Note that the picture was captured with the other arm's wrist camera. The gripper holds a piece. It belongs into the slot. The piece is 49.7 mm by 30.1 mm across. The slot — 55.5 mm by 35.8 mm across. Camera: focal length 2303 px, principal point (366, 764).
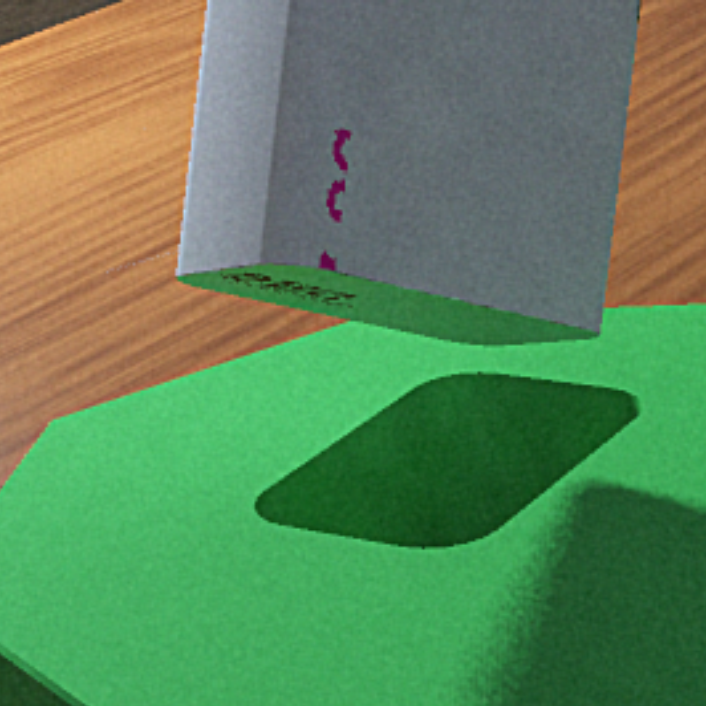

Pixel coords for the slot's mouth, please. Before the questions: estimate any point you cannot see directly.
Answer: (453, 453)
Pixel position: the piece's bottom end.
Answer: (390, 308)
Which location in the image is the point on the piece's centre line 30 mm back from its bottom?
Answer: (418, 66)
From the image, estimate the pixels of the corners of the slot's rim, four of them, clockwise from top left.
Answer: (227, 515), (445, 366), (665, 394), (463, 557)
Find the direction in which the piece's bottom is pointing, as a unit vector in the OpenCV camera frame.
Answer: [-0.12, 0.99, 0.05]
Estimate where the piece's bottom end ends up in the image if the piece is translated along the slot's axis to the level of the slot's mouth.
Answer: (408, 494)
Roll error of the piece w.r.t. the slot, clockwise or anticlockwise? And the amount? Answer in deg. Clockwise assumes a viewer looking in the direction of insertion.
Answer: clockwise, 24°
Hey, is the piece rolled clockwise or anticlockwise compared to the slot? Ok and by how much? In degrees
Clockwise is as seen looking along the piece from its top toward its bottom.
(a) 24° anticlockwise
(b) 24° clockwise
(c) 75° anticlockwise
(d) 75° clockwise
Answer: b
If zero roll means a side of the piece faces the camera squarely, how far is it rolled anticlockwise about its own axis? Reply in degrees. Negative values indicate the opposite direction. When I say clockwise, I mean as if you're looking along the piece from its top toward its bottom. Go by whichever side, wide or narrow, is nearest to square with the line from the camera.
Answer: 33
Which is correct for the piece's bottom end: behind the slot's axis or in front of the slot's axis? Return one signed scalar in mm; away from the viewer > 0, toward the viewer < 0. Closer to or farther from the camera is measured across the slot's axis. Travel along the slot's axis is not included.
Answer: -12.3
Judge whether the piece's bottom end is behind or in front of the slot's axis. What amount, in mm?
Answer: in front, 12.3 mm
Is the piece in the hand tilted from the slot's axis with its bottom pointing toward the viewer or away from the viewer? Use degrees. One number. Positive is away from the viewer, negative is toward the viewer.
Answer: -28
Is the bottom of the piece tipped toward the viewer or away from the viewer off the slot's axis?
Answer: toward
